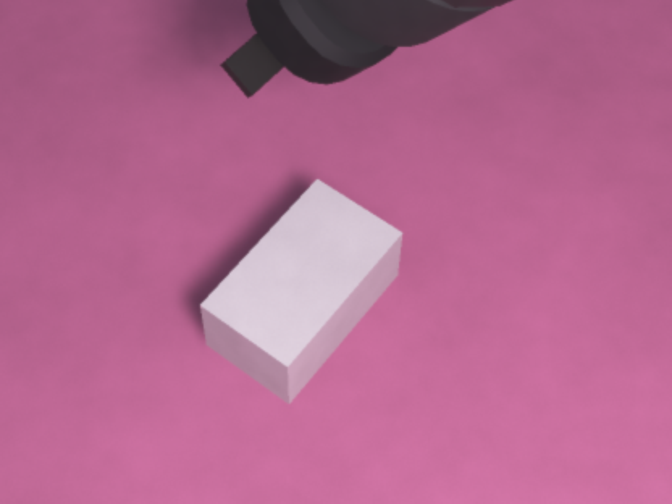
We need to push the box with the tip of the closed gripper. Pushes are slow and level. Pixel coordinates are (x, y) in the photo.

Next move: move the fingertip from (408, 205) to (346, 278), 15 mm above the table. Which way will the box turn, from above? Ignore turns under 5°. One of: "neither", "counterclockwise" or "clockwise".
clockwise
